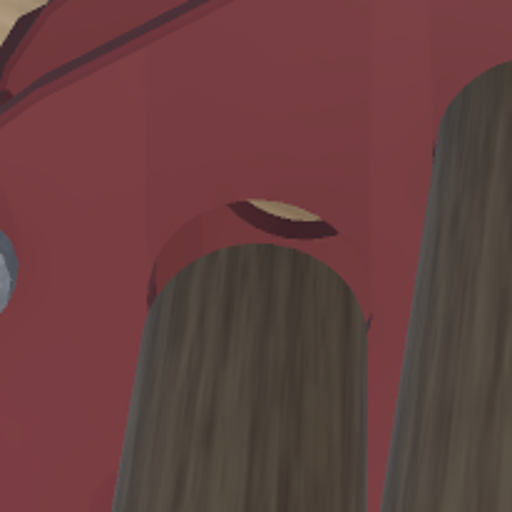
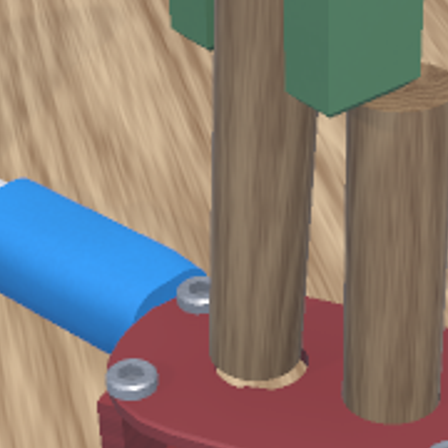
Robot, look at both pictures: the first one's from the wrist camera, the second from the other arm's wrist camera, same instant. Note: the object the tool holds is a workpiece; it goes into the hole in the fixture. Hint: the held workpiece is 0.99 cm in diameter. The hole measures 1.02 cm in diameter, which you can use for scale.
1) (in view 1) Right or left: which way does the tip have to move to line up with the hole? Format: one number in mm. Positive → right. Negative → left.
-0.3
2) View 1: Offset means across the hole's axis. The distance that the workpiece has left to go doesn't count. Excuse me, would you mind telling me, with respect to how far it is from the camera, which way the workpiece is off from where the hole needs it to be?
Too far from the camera
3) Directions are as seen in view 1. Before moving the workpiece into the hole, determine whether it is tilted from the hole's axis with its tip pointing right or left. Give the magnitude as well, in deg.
6° left
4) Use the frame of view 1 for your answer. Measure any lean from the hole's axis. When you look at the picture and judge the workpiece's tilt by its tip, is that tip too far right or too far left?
The tip is too far left.
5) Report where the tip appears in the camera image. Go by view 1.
[255, 344]
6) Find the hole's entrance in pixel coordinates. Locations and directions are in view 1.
[259, 303]
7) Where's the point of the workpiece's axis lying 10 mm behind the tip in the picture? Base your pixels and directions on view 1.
[243, 485]
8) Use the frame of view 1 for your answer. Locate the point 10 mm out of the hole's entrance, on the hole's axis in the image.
[222, 435]
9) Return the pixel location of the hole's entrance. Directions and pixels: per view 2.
[261, 361]
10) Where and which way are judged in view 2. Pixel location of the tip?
[254, 350]
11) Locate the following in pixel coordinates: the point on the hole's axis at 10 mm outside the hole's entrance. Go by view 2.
[259, 285]
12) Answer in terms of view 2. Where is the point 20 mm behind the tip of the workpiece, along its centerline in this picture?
[261, 198]
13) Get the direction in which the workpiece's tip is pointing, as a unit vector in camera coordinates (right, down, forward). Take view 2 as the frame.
[0.06, 0.72, 0.69]
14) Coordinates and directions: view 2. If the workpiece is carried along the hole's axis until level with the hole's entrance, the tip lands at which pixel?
[255, 364]
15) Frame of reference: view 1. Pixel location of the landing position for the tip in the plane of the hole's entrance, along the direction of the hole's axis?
[261, 320]
